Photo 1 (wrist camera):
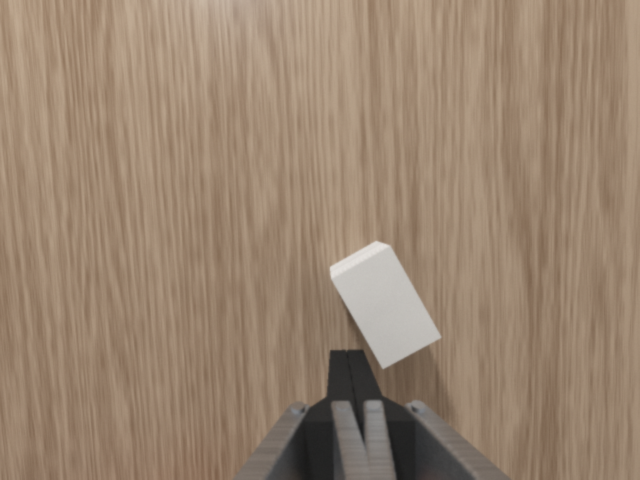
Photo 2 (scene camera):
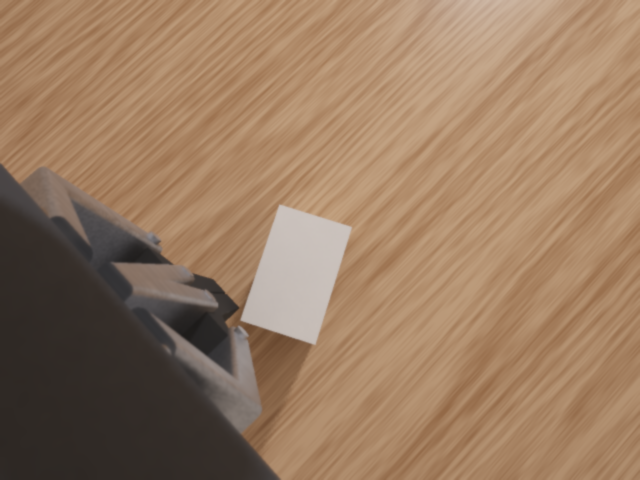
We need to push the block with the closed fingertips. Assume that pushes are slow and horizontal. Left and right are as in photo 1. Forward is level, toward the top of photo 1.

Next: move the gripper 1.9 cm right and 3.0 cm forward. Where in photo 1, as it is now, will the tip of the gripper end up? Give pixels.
[385, 314]

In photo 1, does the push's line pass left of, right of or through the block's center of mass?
Right of it

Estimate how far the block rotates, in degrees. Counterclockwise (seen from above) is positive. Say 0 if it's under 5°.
49

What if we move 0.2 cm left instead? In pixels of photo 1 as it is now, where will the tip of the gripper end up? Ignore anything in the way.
[342, 371]

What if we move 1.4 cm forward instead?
[347, 343]
